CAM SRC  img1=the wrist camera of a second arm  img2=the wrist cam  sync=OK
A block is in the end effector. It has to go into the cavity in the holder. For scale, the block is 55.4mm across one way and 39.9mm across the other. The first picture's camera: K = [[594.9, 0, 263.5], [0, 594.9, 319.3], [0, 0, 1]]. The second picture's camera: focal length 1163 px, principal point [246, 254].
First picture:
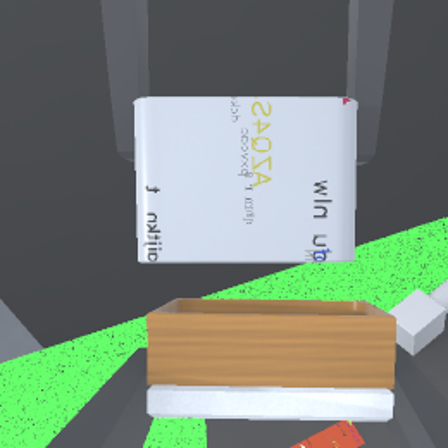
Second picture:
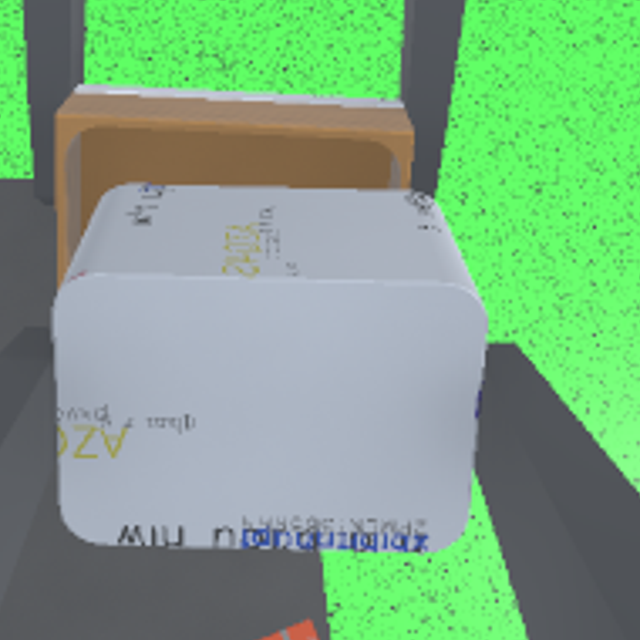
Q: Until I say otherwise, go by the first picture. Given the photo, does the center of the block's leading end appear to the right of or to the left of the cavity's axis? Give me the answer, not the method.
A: left

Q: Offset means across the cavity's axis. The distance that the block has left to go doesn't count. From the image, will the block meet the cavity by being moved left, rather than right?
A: No

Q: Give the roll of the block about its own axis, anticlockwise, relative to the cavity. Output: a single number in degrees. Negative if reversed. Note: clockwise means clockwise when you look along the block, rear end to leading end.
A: +1

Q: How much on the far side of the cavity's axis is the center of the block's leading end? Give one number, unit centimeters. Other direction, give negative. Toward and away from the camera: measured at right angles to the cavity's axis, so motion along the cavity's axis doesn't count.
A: +0.5

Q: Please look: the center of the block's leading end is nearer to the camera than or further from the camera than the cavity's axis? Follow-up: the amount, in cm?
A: further, 0.5 cm

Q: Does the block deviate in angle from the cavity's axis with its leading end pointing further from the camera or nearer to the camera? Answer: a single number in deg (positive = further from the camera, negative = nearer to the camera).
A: 0
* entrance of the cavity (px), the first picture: [271, 306]
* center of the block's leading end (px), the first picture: [247, 260]
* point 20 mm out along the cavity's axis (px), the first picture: [272, 232]
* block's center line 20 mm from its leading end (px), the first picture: [247, 188]
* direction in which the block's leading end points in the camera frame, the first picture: [0.00, 0.99, 0.12]
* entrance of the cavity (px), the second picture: [229, 248]
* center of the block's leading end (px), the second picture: [267, 304]
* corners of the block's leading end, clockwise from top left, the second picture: [94, 182], [447, 191], [428, 417], [100, 409]
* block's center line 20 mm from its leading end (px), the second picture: [266, 356]
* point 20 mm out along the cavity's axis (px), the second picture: [223, 292]
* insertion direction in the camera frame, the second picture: [0.03, -0.35, 0.94]
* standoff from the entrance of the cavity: 1.2 cm
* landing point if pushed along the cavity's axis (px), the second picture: [268, 277]
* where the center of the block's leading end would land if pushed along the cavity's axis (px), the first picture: [247, 304]

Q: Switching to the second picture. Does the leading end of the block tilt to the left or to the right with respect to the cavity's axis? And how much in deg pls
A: left, 1 degree
